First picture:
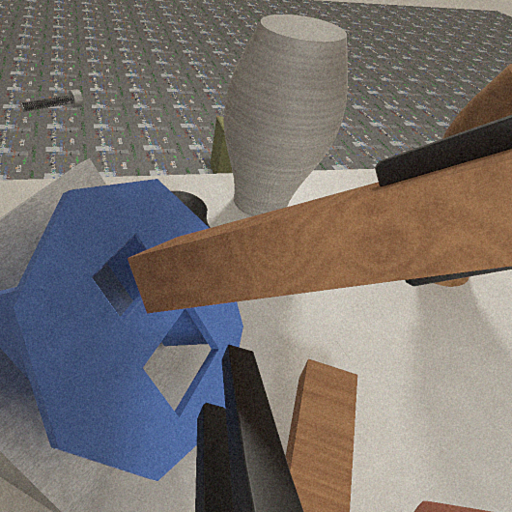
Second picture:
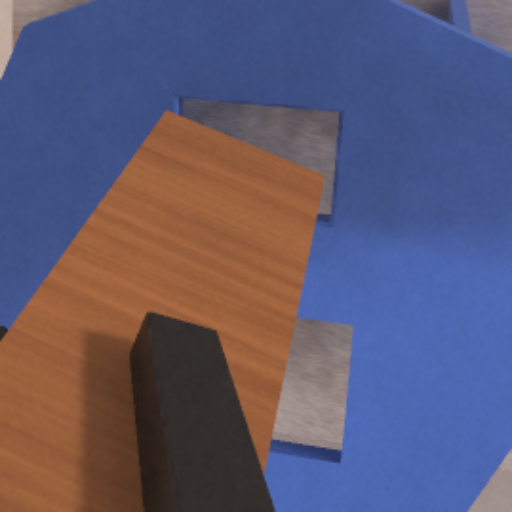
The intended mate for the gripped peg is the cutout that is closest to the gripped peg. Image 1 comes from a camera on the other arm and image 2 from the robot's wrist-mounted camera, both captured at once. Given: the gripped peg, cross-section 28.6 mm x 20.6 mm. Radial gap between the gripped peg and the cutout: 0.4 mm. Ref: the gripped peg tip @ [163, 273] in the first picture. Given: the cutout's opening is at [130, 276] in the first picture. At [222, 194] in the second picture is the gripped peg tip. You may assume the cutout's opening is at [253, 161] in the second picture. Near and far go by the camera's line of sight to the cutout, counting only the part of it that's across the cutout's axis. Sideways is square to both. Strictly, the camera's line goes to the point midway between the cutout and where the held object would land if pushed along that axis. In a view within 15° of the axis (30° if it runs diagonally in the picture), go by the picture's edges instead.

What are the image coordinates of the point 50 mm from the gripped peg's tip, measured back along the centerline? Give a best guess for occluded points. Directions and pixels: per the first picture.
[283, 247]
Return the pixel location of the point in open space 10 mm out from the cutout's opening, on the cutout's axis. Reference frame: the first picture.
[147, 273]
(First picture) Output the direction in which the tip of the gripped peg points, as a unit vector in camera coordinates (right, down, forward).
[-0.76, 0.16, 0.63]
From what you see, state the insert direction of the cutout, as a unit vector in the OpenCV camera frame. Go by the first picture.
[-0.75, 0.15, 0.64]
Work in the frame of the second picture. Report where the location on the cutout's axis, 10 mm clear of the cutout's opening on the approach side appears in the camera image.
[246, 177]
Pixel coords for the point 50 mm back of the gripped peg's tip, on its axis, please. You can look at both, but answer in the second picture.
[169, 316]
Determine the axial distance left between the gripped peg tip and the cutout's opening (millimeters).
20.6 mm
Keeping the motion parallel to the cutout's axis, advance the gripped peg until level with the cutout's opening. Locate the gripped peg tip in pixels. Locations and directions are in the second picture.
[239, 159]
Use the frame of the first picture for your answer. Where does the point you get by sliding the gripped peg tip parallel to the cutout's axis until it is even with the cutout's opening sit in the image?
[126, 280]
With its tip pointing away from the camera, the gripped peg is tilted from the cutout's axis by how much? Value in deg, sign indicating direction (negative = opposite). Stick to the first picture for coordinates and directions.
-1
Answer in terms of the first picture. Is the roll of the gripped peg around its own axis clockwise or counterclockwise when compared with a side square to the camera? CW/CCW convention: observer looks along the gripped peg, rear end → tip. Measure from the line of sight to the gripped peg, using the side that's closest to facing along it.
Counterclockwise
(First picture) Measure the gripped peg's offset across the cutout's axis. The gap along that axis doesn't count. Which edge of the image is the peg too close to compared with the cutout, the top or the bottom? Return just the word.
bottom
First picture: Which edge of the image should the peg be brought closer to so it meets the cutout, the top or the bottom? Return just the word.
top
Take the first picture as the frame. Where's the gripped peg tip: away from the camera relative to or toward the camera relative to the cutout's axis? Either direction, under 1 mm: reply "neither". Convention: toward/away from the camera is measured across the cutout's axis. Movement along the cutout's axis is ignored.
Toward
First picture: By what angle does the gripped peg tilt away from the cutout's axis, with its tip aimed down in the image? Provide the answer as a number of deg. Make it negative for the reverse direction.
0
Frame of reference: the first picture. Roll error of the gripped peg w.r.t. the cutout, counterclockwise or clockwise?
Clockwise
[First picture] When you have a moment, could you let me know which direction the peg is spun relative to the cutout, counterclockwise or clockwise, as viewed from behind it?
Clockwise
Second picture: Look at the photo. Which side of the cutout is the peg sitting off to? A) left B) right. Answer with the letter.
A
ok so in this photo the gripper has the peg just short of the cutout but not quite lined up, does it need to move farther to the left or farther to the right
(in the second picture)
farther to the right
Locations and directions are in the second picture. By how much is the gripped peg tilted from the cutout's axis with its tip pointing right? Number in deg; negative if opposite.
-1
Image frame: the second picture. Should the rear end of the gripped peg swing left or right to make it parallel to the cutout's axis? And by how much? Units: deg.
Left, 1°
